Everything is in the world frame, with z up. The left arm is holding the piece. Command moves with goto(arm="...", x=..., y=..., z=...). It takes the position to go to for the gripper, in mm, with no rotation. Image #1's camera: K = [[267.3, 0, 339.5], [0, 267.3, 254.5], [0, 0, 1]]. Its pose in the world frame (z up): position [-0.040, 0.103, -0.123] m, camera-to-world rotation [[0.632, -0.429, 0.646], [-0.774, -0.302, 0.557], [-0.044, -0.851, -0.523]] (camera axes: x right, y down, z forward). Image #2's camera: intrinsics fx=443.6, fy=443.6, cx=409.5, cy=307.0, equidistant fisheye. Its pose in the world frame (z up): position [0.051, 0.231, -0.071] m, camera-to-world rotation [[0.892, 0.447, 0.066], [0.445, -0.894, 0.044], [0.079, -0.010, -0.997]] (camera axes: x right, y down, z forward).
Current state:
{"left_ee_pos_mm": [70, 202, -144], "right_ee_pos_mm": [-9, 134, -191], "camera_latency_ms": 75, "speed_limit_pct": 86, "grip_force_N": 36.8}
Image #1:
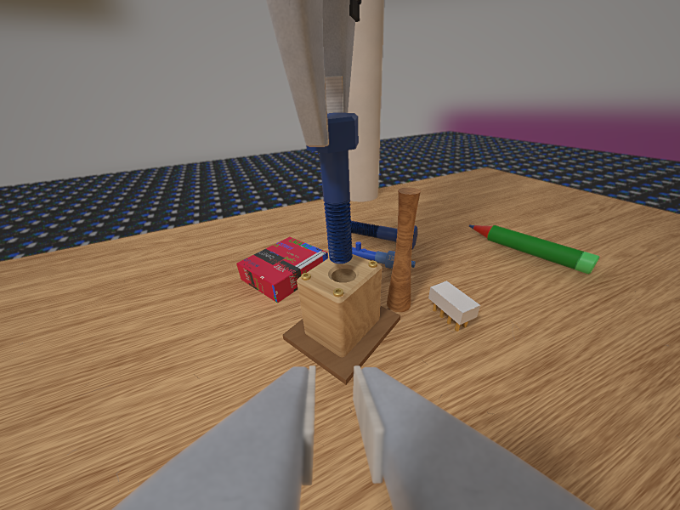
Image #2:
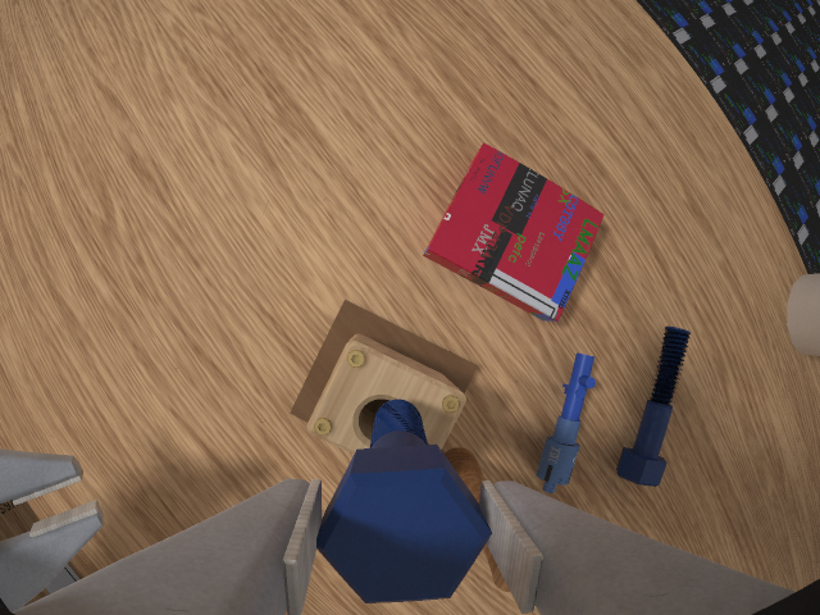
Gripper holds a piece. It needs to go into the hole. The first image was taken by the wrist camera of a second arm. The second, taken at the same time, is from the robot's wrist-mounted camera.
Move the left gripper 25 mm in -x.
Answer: goto(arm="left", x=45, y=202, z=-144)

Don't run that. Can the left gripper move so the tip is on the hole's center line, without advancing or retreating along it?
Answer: goto(arm="left", x=66, y=197, z=-144)
